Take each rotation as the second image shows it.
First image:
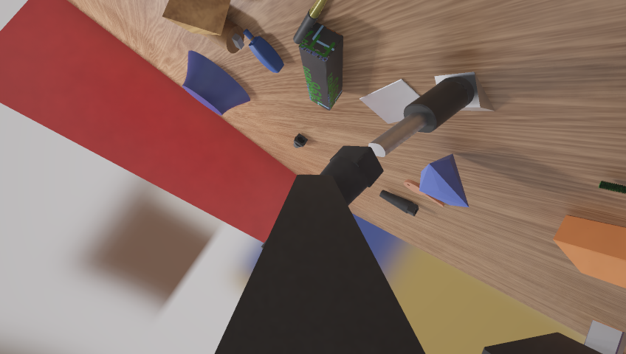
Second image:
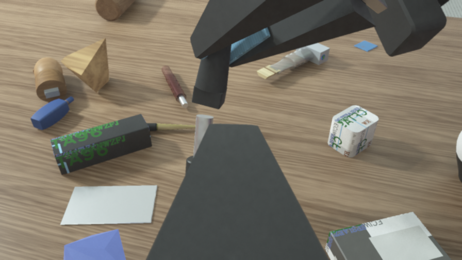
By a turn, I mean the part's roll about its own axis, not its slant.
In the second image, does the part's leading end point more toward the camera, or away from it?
away
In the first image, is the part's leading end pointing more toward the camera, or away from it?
away
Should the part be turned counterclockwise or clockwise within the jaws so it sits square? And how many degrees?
33 degrees clockwise
